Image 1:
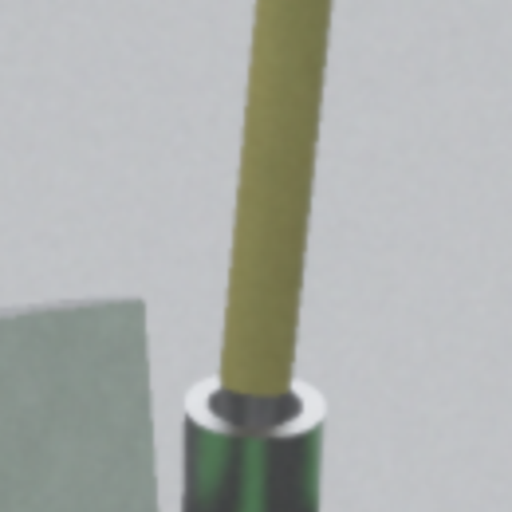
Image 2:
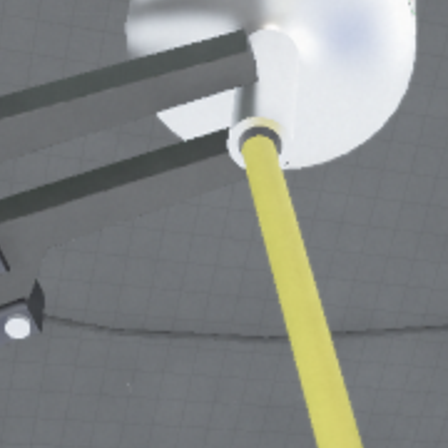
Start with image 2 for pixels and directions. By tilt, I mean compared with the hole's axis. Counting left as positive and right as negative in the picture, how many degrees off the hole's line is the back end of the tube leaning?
-11.7°
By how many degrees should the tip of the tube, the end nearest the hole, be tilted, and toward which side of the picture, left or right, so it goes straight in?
11.7° to the right
